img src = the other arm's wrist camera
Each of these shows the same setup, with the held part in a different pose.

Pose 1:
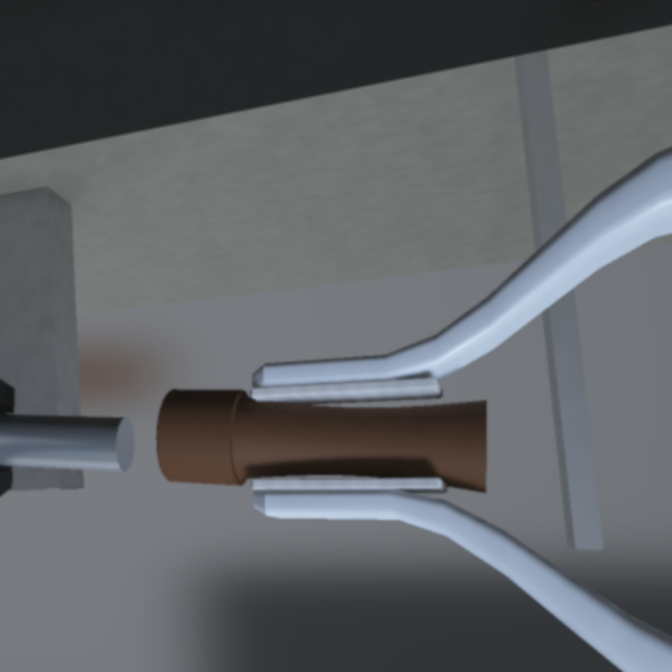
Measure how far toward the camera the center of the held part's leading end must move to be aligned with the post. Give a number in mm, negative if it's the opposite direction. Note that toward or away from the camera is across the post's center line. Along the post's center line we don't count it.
-7.3
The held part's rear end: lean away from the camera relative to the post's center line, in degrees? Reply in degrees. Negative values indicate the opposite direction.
-2
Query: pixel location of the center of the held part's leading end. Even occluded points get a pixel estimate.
[171, 435]

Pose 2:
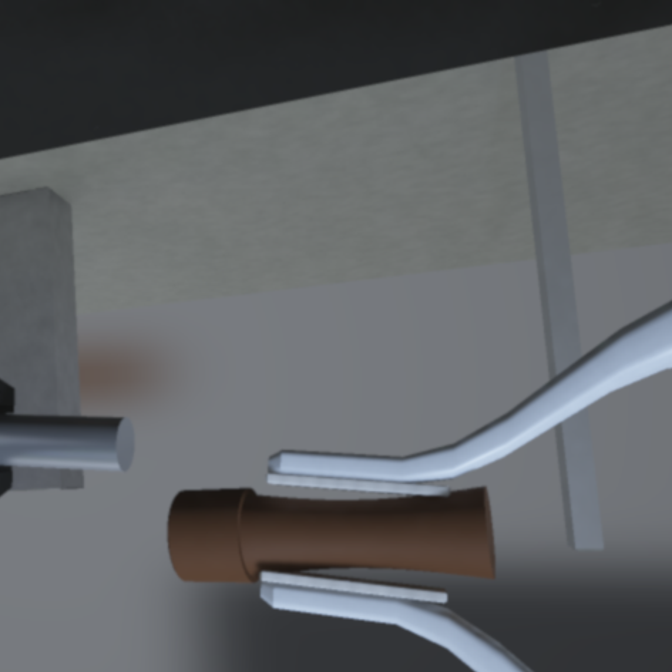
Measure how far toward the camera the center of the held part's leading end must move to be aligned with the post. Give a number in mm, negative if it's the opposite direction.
-1.3
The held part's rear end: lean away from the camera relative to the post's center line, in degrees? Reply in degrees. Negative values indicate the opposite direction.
-5
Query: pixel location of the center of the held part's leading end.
[183, 535]

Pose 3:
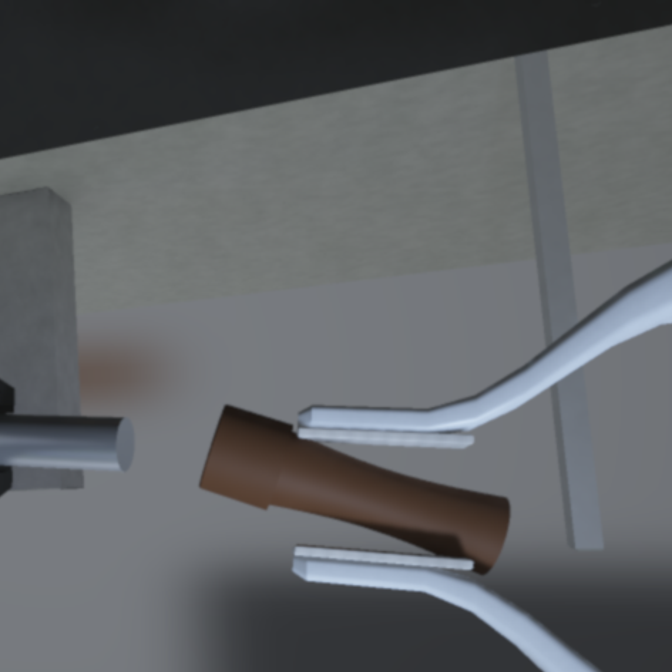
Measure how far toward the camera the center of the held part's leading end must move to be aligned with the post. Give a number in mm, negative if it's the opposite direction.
1.3
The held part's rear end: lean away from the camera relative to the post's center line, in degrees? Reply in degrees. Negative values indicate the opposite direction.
13
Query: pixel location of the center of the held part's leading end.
[211, 445]

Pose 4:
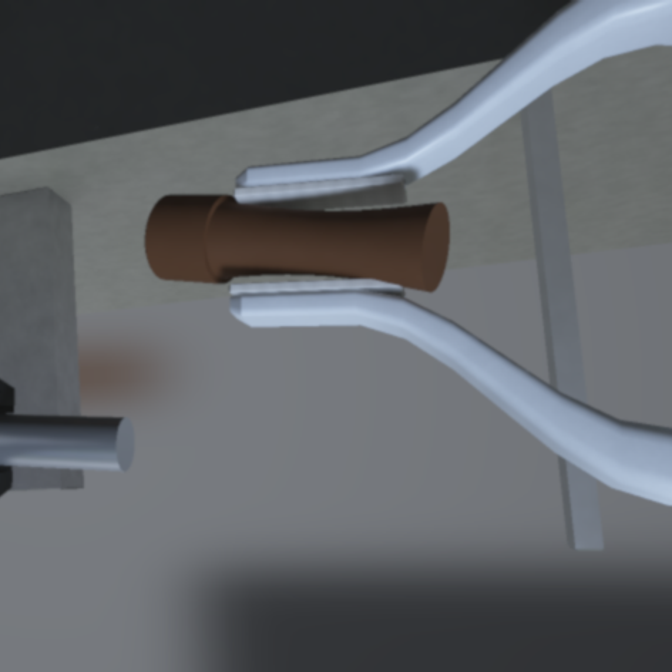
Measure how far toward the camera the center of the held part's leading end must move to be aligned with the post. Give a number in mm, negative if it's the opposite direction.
6.5
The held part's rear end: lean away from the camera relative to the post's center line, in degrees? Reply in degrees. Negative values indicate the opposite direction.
-14
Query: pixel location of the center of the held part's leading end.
[167, 237]

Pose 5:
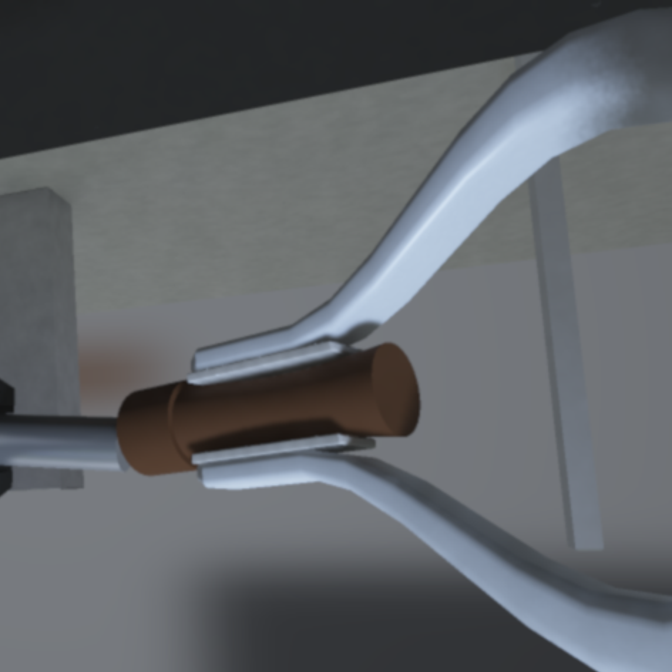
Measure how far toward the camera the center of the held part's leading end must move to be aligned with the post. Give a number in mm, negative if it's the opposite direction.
-0.5
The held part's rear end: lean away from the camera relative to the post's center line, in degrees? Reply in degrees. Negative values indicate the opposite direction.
-24
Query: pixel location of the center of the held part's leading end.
[145, 432]
